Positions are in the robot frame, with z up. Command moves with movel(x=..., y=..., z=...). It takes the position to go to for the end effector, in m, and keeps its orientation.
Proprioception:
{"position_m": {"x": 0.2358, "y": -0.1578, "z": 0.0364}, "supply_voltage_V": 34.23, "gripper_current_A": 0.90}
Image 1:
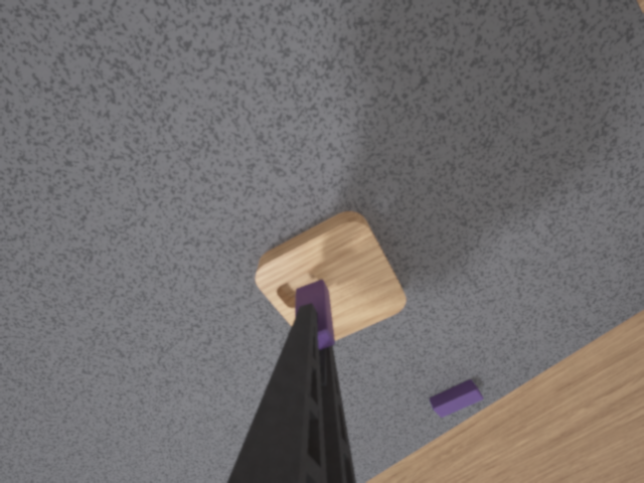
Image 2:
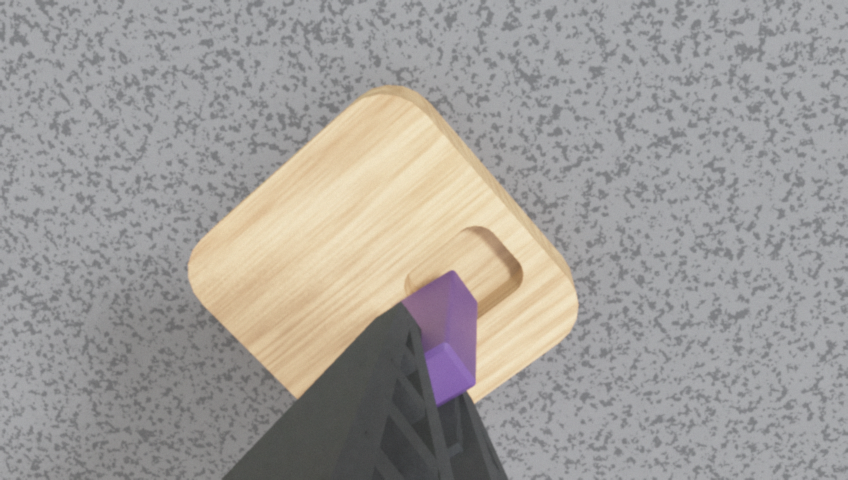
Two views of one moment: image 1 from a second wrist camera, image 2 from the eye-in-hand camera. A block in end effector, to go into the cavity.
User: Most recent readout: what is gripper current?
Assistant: 0.90 A

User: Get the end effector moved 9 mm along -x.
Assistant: movel(x=0.2268, y=-0.1578, z=0.0364)
